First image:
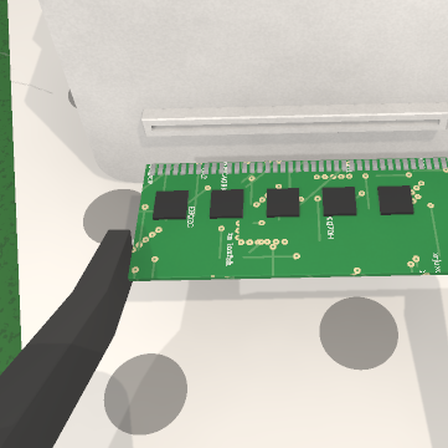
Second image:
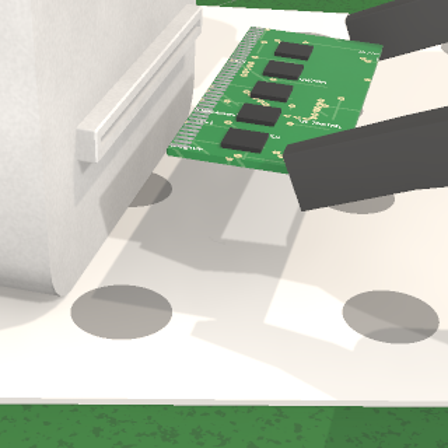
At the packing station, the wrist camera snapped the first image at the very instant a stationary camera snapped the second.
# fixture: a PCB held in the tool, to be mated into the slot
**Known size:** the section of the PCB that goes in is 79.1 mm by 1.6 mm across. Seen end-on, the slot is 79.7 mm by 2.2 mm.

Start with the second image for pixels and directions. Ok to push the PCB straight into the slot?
Yes. It's lined up and straight, so guide it straight in.

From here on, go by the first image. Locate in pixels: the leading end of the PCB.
(296, 162)

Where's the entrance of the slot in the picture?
(295, 125)

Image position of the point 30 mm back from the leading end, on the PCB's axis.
(298, 259)

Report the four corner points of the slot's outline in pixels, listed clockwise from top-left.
(155, 125), (435, 119), (434, 125), (156, 131)

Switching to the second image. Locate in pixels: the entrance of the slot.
(157, 74)

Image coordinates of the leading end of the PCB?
(213, 82)

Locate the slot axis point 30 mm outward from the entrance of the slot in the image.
(285, 93)

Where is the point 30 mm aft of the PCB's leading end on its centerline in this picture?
(343, 101)

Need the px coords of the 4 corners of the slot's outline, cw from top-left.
(199, 19), (198, 28), (103, 146), (102, 135)

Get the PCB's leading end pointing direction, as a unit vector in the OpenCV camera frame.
[-0.98, -0.17, 0.09]

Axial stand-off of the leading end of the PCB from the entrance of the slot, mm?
13 mm

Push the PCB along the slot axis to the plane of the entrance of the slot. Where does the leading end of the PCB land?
(157, 74)

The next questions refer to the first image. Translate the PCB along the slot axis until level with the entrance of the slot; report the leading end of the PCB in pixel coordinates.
(295, 124)
